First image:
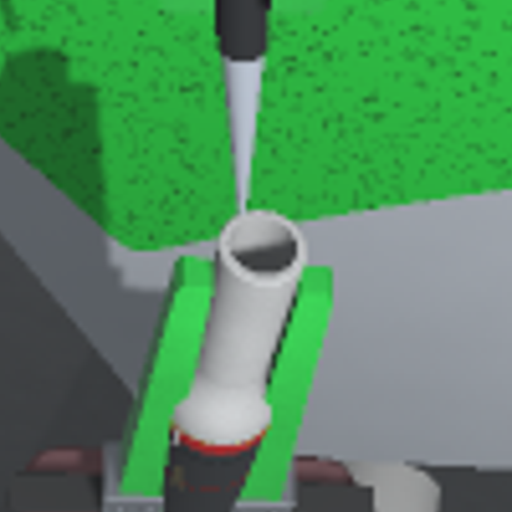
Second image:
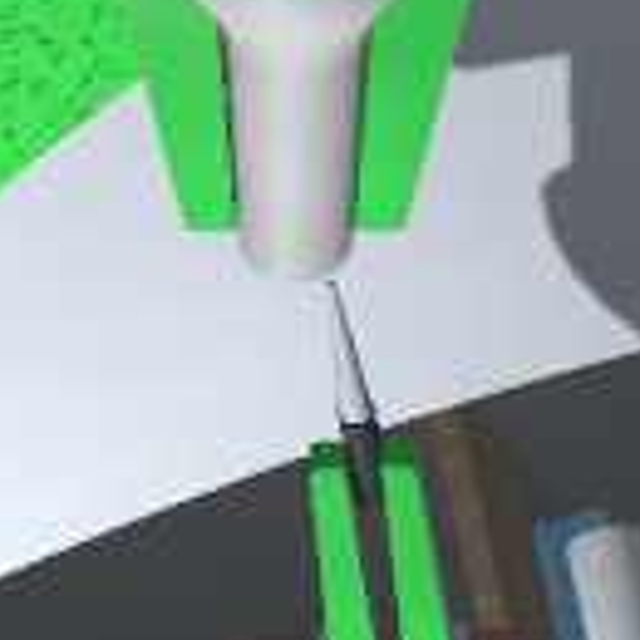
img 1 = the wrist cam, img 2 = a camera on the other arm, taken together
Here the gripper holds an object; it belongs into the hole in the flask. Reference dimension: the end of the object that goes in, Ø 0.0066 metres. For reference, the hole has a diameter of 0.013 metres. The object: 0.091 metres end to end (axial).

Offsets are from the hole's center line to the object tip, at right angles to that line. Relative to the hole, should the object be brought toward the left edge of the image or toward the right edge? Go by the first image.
It should be brought toward the right edge.

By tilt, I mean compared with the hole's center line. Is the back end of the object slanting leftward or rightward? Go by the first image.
It slants leftward.

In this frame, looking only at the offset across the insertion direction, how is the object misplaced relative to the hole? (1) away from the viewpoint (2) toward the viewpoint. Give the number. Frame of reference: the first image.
2

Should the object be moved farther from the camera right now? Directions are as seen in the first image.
Yes
